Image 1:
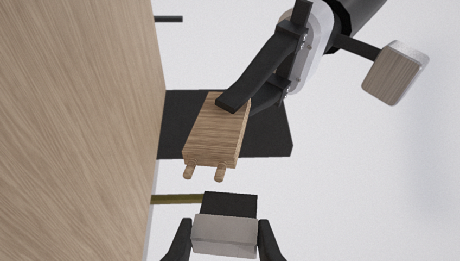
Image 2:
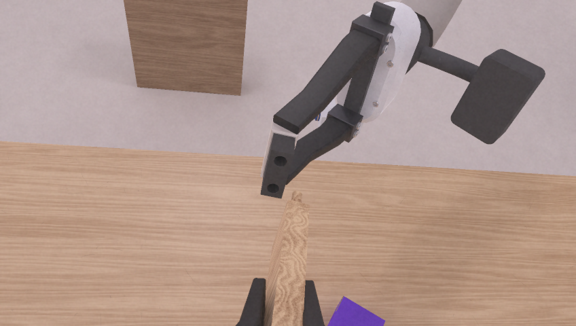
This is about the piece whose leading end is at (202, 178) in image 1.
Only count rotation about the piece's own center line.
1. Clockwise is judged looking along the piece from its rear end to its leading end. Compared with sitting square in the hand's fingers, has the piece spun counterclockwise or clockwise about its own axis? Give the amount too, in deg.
clockwise, 13°

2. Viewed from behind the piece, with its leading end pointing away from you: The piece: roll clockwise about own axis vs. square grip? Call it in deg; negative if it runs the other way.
13

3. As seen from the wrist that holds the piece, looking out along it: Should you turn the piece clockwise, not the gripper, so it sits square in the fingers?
no

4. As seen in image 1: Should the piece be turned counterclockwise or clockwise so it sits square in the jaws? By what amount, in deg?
clockwise, 13°

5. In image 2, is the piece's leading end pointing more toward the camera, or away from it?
away
